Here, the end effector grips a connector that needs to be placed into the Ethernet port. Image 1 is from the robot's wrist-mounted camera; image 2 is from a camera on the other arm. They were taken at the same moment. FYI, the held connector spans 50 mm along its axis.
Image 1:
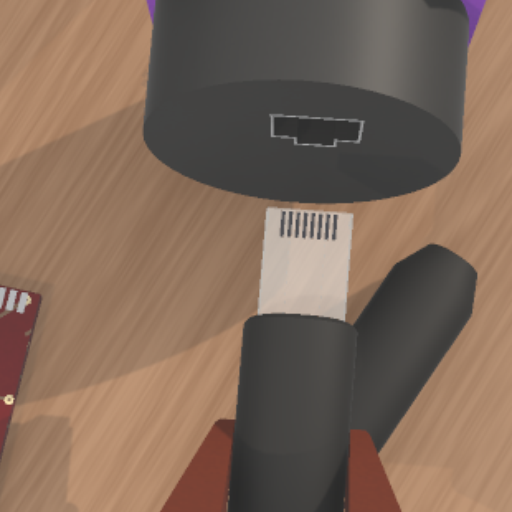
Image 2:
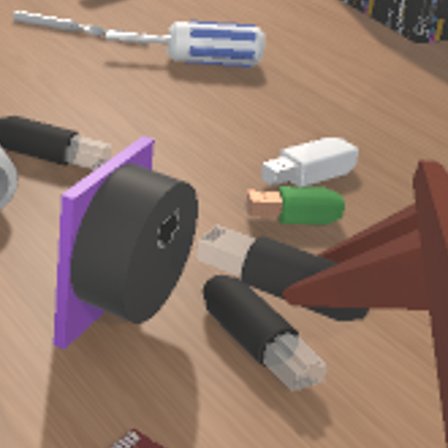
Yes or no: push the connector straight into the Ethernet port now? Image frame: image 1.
Yes. It's lined up and straight, so slide it straight in.
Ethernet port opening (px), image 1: x=316, y=128
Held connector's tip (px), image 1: x=309, y=216
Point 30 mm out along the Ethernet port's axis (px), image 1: x=299, y=342
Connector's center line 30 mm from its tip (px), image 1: x=291, y=434
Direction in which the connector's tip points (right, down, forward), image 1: [0.08, -0.99, 0.09]
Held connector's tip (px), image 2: x=205, y=241
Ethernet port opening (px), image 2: x=168, y=227
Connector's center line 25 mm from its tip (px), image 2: x=283, y=271
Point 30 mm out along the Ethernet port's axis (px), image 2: x=259, y=261
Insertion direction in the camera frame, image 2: [-0.83, -0.30, 0.46]
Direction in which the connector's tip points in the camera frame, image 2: [-0.83, -0.31, 0.46]
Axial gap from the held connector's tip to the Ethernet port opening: 0.013 m
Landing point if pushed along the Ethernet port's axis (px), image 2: x=168, y=227
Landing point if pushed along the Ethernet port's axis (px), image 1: x=316, y=128
